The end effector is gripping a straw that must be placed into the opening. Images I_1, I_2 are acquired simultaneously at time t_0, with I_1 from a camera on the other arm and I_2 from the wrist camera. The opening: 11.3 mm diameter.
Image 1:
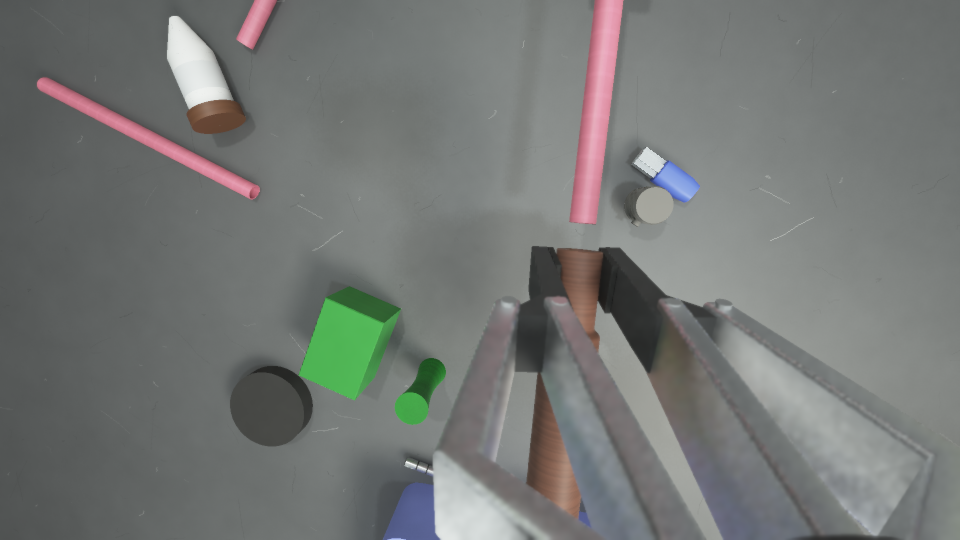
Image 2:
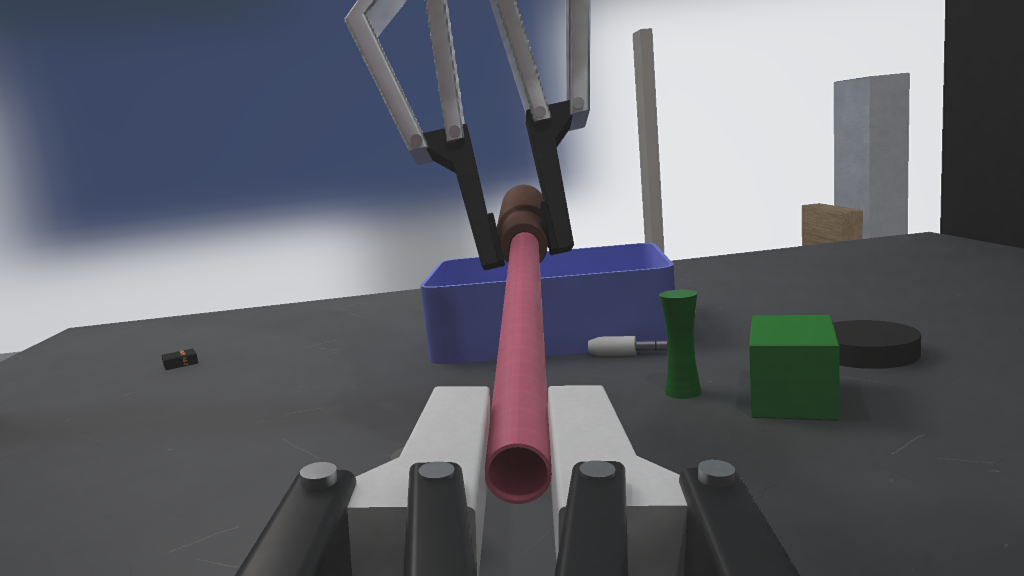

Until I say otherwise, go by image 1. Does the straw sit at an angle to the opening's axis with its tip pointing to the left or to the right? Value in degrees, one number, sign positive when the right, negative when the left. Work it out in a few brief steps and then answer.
Tip at (582, 223)
50 mm back along its center line: (598, 92)
If it were straight, that would be at (597, 91)
The difference has a component of 1.0 px to the right
At about 2.71 px/mm, that's 1.0 / 2.71 = 0.4 mm
Its tail end leans asin(0.4 / 50) = 0° that way
Final answer: 0
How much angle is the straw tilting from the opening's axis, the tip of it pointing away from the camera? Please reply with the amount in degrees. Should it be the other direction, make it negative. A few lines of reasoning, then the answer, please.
If it were straight, the straw would be seen about 90° from end-on
It's seen about 92° from end-on
Its tail end leans 92 - 90 = 2° further from the camera, so its tip points nearer to the camera
Final answer: -2
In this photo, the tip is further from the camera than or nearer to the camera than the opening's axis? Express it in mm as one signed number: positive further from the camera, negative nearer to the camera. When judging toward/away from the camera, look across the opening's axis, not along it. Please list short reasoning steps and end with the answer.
Tip at (582, 223), opening at (579, 250)
Gap along the axis ≈ 10.8 mm
Pushed straight in, it lands at (579, 250)
Its miss has a component of 0.3 px nearer to the camera
Scale that way ≈ 0.14 px/mm
Offset = 0.3 / 0.14 = 2.1 mm
Final answer: -2.1
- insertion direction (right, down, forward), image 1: [-0.08, 0.99, 0.12]
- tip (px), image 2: (524, 246)
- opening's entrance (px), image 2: (523, 246)
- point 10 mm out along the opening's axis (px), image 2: (524, 251)
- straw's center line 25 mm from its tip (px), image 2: (524, 261)
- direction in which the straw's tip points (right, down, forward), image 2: [0.02, -0.27, 0.96]
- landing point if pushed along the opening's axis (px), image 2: (524, 240)
